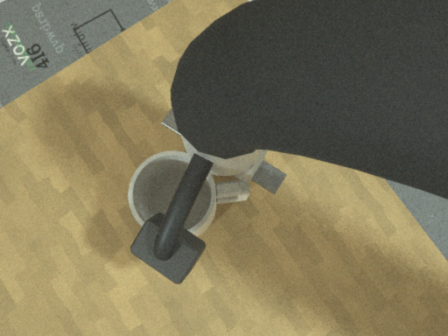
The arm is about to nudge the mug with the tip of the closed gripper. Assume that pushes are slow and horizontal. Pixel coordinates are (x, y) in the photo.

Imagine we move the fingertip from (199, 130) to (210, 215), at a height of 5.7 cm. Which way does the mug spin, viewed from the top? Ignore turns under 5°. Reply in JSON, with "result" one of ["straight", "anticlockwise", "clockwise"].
{"result": "clockwise"}
